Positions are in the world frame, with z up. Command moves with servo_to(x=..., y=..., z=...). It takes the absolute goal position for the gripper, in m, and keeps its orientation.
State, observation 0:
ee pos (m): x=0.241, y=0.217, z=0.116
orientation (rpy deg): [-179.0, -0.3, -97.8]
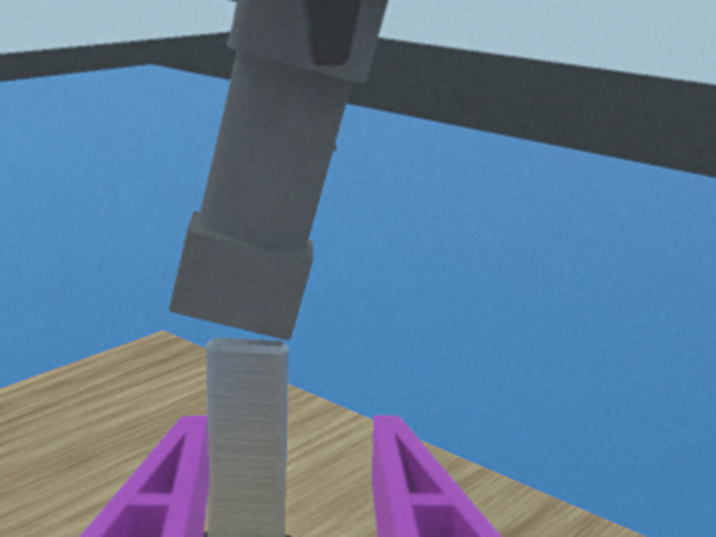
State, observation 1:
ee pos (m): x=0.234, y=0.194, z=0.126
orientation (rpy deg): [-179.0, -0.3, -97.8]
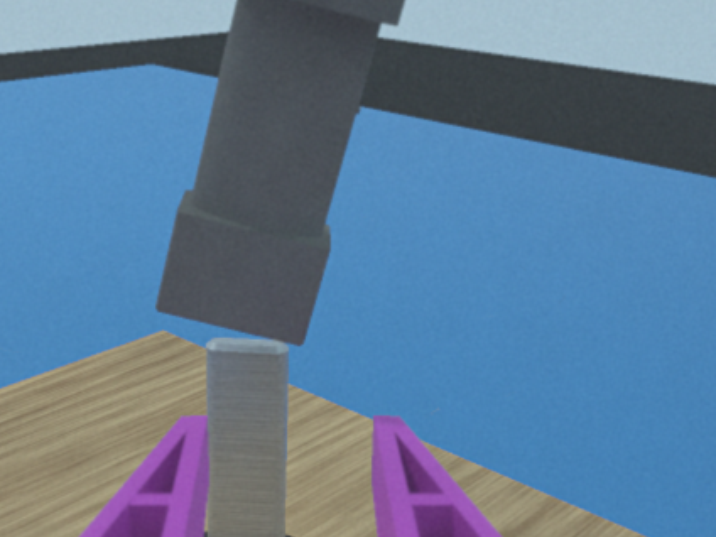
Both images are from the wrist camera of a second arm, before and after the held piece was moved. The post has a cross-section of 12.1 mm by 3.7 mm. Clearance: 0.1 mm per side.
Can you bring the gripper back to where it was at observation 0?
servo_to(x=0.241, y=0.217, z=0.116)
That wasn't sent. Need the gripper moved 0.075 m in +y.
servo_to(x=0.234, y=0.269, z=0.126)
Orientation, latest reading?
[-179.0, -0.3, -97.8]
